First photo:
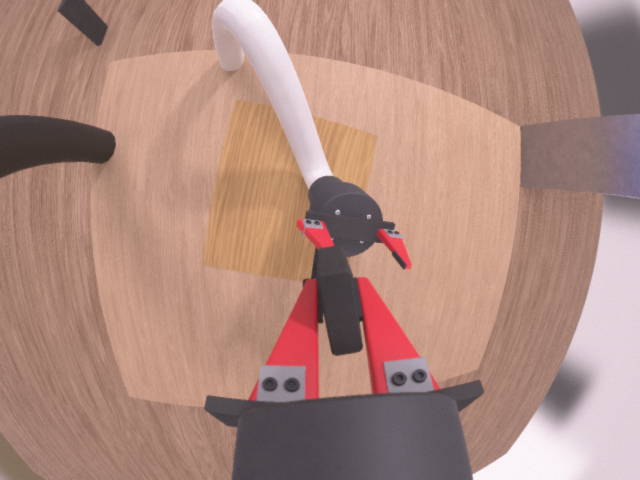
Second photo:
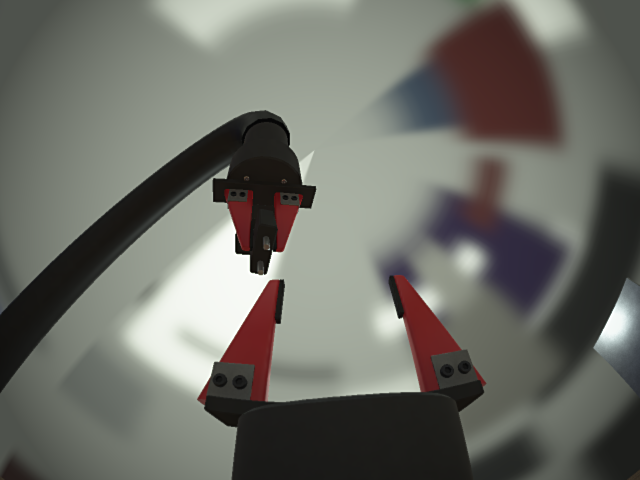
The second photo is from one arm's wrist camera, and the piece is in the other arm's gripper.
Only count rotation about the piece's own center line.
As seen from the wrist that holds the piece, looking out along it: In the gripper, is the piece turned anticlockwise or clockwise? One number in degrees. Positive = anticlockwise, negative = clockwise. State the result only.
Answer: +8.5
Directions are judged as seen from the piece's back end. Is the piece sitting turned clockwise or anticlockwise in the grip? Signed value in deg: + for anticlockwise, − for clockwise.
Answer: +8.5
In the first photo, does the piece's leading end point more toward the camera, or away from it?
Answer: Away
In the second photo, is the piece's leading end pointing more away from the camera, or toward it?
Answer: Toward
